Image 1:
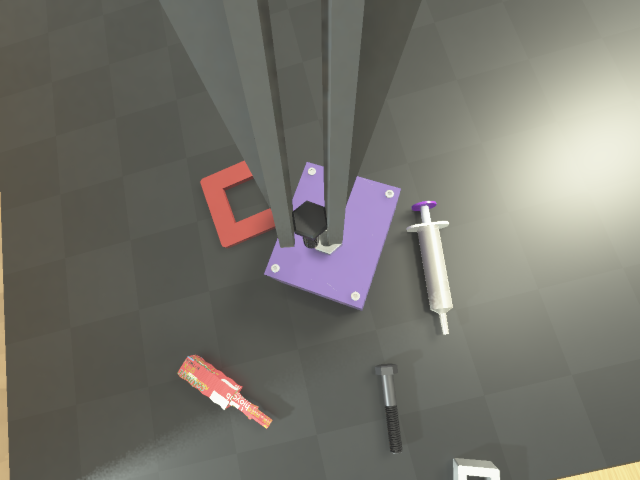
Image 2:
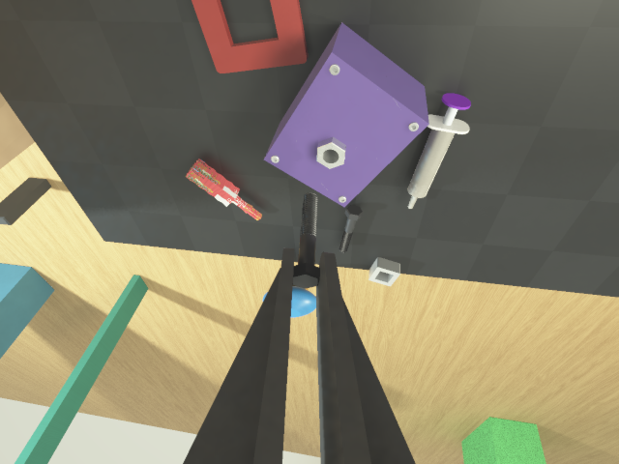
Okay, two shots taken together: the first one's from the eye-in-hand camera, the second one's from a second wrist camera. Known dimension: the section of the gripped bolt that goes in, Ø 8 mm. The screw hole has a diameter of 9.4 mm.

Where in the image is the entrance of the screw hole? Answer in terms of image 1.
(327, 238)
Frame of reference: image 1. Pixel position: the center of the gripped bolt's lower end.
(311, 241)
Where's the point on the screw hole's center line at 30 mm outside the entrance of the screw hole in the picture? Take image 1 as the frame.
(321, 225)
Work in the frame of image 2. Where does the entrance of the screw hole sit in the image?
(330, 156)
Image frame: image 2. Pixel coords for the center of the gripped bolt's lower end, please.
(310, 197)
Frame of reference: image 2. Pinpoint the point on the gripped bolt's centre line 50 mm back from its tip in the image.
(305, 279)
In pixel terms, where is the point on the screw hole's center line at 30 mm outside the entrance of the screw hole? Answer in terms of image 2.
(323, 190)
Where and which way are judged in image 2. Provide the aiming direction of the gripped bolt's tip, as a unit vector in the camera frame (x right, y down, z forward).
[0.05, -0.79, 0.61]
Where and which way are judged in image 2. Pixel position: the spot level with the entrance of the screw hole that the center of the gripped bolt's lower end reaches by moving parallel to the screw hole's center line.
(318, 165)
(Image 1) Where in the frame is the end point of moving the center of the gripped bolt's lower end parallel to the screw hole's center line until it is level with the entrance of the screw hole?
(318, 252)
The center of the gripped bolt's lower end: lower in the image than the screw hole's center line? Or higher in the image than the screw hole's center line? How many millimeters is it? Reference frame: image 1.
lower, 7.8 mm
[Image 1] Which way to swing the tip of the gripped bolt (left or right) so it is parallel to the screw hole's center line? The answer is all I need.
right
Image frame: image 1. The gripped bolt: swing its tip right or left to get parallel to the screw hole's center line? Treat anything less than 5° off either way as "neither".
right
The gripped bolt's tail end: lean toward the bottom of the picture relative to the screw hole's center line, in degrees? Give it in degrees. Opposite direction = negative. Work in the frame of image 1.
4
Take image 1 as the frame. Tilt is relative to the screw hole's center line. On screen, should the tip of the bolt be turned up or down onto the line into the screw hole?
down
